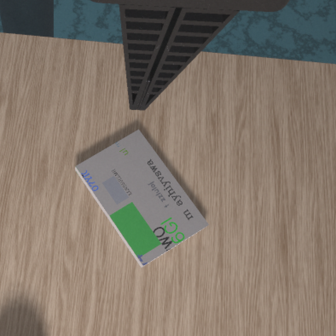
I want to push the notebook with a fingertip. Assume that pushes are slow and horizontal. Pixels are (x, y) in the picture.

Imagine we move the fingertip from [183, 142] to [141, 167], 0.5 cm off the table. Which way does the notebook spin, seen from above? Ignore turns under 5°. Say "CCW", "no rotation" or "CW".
CCW
